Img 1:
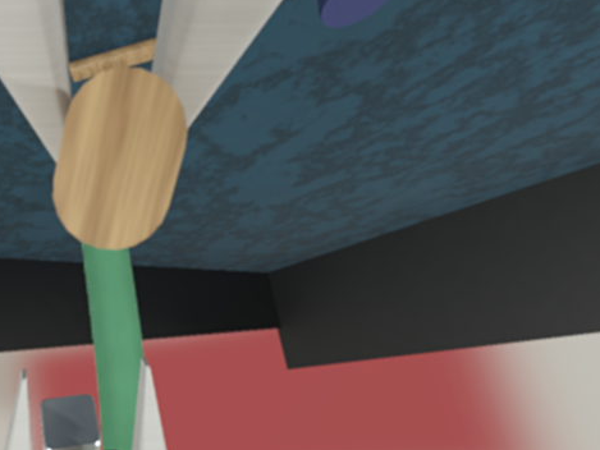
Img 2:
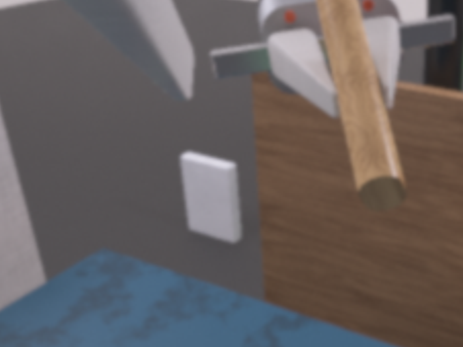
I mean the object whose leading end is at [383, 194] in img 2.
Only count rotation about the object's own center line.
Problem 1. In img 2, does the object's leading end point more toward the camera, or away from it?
toward
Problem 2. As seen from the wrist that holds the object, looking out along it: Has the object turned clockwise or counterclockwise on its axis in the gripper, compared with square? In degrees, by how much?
clockwise, 14 deg
